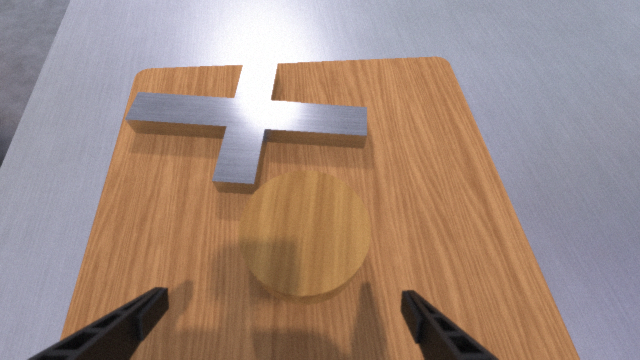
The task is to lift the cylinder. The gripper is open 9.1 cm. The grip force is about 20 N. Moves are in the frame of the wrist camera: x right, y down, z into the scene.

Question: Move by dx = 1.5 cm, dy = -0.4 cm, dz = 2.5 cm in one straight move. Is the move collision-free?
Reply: Yes

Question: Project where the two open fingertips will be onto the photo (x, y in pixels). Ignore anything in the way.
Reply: (227, 268) and (419, 271)

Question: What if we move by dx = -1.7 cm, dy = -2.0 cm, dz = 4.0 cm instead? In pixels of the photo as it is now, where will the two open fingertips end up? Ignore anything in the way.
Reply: (173, 229) and (348, 232)

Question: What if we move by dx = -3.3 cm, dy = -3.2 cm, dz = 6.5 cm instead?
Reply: (167, 203) and (318, 205)
